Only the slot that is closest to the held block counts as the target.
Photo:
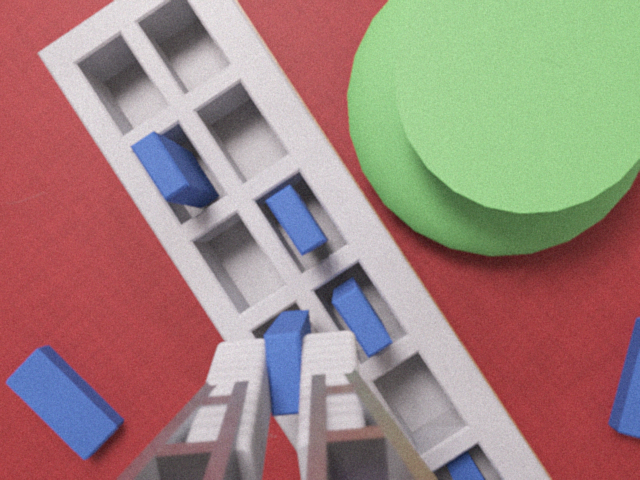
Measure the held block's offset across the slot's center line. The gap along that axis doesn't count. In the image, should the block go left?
Yes

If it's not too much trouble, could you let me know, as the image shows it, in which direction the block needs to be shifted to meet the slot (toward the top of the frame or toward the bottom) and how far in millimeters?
Toward the bottom of the frame, 5 mm

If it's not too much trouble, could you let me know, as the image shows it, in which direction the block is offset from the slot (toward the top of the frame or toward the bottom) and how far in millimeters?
Toward the top of the frame, 5 mm

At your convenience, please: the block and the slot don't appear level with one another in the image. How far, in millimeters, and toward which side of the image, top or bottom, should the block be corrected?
Toward the bottom, 5 mm

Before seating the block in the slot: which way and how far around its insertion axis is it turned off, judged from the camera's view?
clockwise 28°

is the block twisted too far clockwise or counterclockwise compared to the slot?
clockwise

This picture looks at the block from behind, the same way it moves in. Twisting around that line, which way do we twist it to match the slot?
Counterclockwise.
